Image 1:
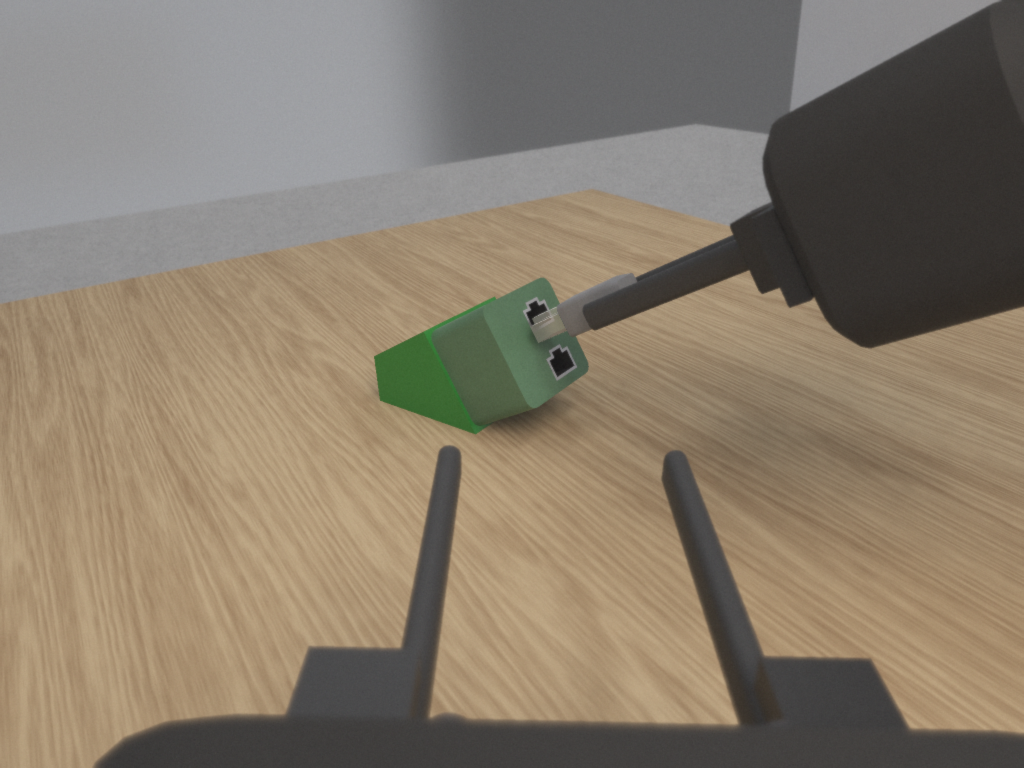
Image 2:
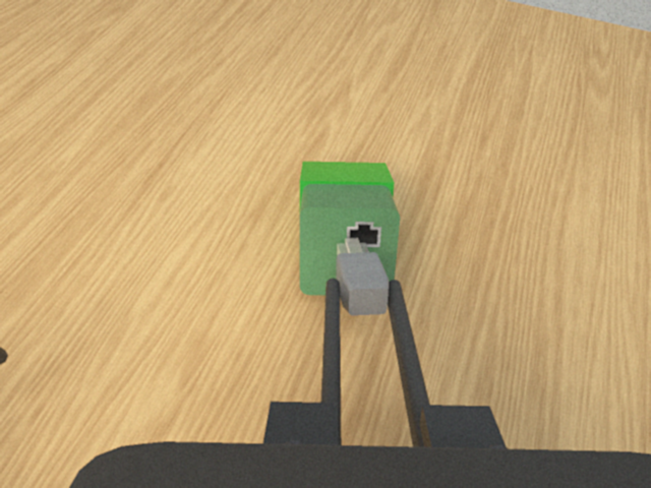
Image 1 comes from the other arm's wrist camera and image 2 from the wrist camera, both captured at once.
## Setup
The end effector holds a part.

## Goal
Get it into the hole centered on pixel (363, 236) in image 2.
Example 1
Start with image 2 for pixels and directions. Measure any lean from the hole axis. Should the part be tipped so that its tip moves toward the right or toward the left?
Its tip should move toward the right.

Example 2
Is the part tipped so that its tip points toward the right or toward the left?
Its tip points toward the left.

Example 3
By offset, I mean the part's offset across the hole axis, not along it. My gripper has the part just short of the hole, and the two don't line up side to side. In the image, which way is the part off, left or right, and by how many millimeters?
Left, 6.0 mm

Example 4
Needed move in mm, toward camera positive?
3.9 mm

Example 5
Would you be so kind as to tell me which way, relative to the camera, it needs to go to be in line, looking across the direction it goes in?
Toward the camera

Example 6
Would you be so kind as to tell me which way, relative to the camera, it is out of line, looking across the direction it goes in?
Away from the camera
